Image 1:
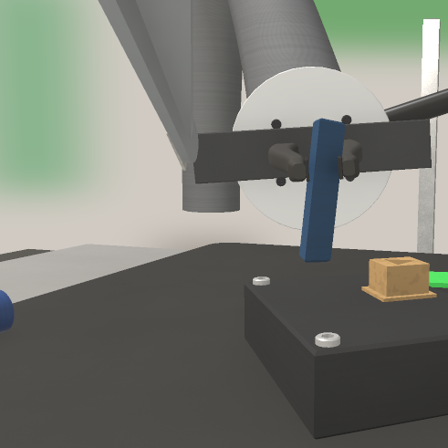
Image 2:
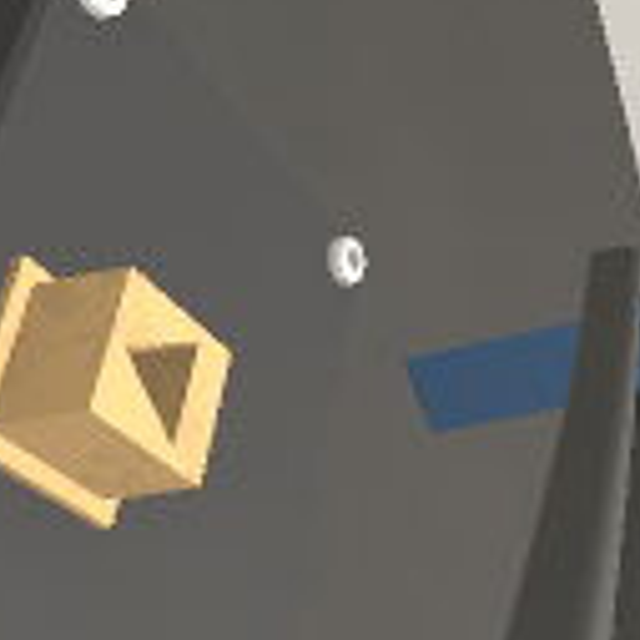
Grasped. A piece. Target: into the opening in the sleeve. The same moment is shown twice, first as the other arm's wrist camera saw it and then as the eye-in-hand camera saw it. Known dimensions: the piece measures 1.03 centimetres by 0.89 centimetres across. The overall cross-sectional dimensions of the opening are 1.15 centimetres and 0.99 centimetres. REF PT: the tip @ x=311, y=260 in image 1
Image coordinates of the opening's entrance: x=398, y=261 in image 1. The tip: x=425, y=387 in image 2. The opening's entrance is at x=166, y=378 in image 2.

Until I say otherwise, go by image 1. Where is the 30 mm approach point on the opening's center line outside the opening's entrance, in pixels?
x=400, y=177
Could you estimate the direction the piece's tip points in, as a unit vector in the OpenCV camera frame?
[-0.11, 0.99, 0.07]
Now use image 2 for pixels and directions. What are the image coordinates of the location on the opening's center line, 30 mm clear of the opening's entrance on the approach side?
x=461, y=332
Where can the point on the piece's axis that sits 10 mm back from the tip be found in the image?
x=496, y=372
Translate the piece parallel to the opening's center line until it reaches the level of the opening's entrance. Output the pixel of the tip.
x=383, y=393
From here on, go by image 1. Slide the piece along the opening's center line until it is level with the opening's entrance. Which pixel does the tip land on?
x=311, y=279
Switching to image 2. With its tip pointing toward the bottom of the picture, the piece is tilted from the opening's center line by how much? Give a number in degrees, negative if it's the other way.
3
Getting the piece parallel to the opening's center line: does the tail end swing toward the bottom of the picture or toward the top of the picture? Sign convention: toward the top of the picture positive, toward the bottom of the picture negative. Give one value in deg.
-3
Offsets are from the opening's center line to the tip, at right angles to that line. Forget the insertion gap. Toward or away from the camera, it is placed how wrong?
Too far away from the camera
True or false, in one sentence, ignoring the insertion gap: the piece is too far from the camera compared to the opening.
True, it is too far from the camera.
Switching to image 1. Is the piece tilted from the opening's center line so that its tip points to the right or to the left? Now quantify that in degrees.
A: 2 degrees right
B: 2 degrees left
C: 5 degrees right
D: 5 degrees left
D
